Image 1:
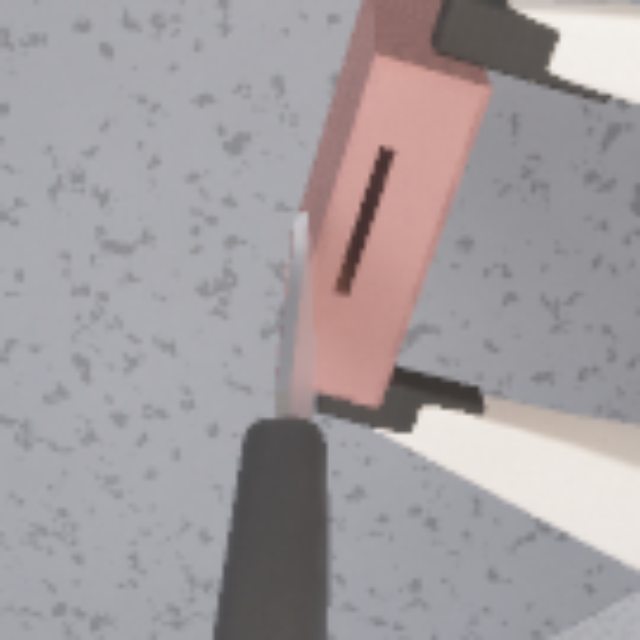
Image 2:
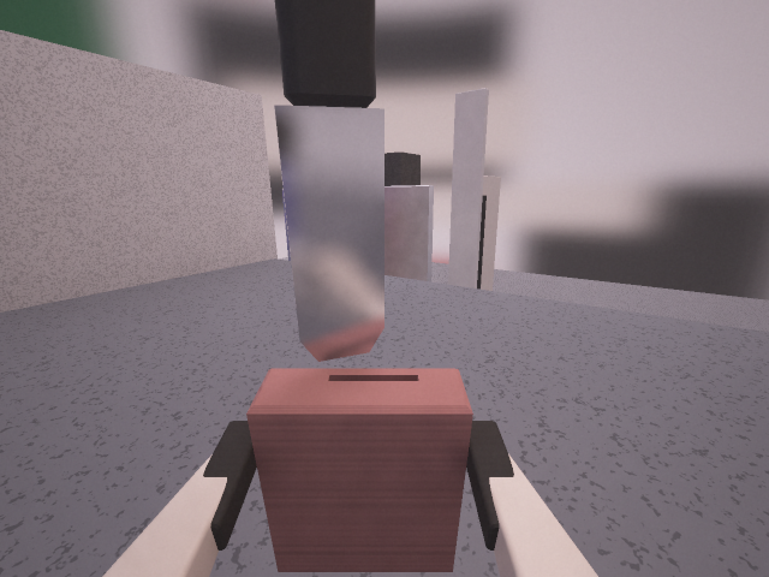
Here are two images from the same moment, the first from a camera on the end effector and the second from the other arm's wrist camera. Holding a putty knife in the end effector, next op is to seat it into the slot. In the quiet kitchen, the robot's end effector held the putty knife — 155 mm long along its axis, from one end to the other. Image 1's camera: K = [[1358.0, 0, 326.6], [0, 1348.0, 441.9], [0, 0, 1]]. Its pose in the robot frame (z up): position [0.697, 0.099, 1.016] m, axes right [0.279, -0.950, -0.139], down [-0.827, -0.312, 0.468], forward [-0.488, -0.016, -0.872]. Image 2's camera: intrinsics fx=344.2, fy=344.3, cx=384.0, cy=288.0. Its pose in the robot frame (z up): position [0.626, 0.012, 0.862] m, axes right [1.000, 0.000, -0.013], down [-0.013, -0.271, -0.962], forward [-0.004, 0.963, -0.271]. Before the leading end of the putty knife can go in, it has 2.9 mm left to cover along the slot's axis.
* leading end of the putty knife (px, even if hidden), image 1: (307, 269)
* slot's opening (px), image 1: (363, 223)
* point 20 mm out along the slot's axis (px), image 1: (364, 271)
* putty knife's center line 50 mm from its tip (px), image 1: (294, 417)
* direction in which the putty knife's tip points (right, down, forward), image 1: [0.02, -0.49, 0.87]
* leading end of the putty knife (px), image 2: (344, 356)
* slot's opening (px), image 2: (373, 377)
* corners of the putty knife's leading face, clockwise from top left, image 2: (318, 360), (368, 351), (369, 352), (318, 361)
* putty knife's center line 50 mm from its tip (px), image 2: (335, 184)
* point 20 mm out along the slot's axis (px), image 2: (372, 316)
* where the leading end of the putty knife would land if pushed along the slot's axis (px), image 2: (344, 364)
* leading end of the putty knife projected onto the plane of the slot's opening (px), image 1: (308, 262)
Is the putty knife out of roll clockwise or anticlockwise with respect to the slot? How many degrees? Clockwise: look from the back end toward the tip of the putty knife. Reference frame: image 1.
anticlockwise, 19°
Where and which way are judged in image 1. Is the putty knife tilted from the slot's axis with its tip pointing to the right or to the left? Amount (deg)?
0°
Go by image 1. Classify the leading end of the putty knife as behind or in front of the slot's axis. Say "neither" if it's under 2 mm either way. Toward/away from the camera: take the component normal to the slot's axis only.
behind
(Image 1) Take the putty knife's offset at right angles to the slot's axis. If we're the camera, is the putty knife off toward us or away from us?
away from us
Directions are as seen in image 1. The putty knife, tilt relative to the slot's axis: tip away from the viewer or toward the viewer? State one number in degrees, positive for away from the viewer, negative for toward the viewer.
0
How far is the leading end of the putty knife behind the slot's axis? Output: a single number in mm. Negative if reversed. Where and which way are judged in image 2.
7.4
